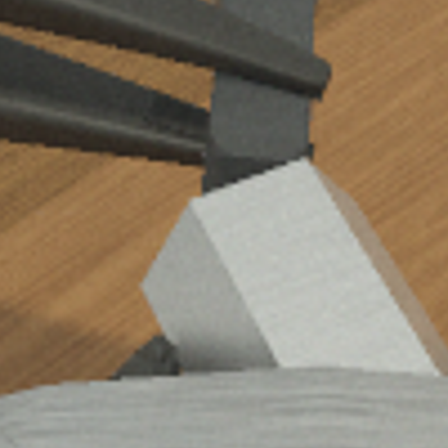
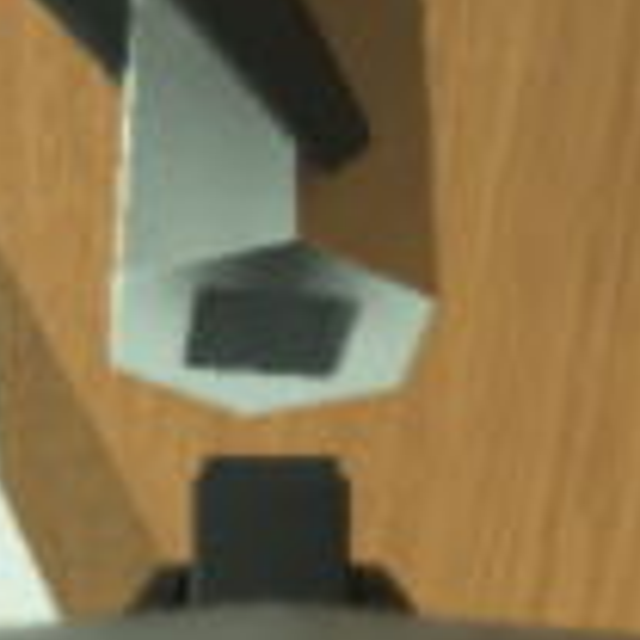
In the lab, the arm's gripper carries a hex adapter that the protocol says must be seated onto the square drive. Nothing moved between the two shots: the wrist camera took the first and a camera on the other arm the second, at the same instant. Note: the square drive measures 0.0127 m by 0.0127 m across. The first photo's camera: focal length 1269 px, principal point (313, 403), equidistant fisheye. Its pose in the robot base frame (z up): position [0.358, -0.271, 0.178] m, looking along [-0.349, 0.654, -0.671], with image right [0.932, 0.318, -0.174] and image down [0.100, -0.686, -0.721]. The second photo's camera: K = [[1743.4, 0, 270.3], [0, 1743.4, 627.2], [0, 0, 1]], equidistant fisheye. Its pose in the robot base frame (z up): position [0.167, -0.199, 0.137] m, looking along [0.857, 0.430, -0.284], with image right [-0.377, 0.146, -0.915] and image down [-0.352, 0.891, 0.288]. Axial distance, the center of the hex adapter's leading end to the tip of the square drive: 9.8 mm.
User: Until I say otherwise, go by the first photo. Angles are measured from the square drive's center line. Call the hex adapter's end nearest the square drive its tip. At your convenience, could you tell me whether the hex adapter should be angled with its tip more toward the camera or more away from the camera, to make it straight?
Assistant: Away
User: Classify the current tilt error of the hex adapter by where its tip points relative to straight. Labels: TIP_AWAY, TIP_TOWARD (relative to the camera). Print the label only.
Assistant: TIP_TOWARD
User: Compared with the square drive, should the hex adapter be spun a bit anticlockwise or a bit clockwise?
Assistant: clockwise
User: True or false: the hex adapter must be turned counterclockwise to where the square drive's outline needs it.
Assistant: False
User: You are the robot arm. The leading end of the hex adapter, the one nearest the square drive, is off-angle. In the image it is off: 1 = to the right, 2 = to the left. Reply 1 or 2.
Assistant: 2
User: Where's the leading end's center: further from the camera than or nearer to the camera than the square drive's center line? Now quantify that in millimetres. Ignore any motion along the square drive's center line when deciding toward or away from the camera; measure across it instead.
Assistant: nearer, 0.1 mm
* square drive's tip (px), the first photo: (252, 181)
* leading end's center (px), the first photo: (249, 240)
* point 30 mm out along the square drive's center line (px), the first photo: (238, 381)
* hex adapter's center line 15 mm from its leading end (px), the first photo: (303, 336)
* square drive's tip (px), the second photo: (270, 455)
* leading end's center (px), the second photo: (269, 334)
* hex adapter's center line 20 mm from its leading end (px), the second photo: (270, 138)
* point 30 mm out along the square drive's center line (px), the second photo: (270, 89)
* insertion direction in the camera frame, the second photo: [0.00, 0.99, 0.12]
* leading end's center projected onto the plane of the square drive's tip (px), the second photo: (269, 455)
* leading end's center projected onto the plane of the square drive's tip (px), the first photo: (253, 180)
